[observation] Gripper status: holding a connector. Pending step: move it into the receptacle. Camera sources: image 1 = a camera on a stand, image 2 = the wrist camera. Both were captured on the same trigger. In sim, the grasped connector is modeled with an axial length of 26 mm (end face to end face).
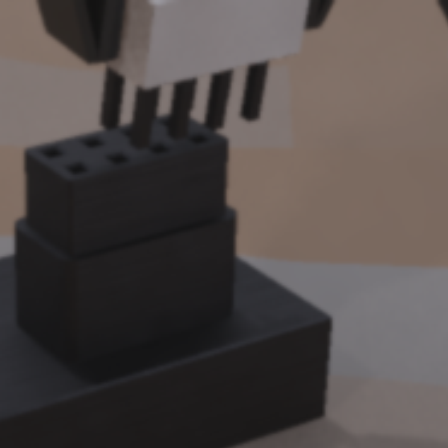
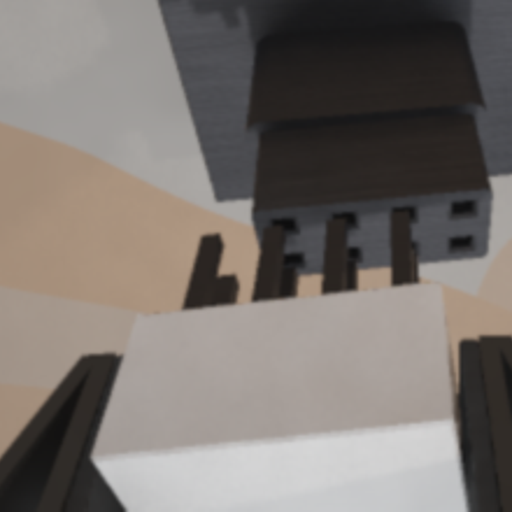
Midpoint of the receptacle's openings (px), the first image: [127, 144]
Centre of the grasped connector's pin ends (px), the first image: [180, 121]
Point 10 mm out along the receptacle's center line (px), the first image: [127, 86]
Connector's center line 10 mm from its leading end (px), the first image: [188, 65]
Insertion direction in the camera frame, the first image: [0.02, 0.82, 0.57]
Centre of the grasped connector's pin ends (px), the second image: [312, 250]
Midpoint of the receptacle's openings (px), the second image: [375, 236]
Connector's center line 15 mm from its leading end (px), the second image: [301, 368]
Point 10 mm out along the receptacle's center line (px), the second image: [380, 308]
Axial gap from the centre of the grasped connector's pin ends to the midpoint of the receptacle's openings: 0.0034 m
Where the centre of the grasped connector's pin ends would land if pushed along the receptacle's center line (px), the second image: [312, 226]
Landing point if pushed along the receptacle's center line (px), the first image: [179, 141]
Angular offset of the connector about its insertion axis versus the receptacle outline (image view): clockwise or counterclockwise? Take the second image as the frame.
counterclockwise
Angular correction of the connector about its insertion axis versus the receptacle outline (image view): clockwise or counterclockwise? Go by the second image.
clockwise
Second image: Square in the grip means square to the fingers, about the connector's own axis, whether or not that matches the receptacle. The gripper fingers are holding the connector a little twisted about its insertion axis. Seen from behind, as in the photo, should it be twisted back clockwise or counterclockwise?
Clockwise
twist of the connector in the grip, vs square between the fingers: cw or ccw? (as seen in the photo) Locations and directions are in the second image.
ccw
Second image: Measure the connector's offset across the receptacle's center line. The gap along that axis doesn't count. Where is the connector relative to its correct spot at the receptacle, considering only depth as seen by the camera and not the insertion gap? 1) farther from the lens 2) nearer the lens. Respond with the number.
2
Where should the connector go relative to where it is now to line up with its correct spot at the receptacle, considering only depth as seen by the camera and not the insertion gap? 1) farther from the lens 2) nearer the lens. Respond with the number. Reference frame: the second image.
1
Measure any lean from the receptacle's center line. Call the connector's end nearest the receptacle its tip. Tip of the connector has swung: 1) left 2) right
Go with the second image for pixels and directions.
2
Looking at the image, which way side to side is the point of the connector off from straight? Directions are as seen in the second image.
Right
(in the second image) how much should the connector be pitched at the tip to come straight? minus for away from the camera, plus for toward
+6°
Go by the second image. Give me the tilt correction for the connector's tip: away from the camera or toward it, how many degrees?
Toward the camera, 6°
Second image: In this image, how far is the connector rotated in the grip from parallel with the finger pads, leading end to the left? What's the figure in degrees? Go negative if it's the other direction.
0
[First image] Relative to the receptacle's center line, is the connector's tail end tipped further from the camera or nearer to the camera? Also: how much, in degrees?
3 degrees nearer
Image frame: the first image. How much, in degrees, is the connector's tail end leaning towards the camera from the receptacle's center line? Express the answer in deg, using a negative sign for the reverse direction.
3
